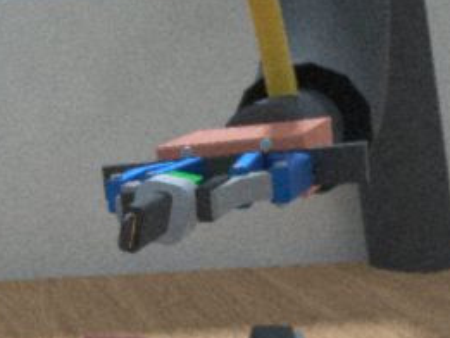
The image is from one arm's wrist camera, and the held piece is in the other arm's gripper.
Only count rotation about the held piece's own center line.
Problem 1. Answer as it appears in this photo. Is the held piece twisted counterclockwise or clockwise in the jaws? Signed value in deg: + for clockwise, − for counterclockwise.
+16
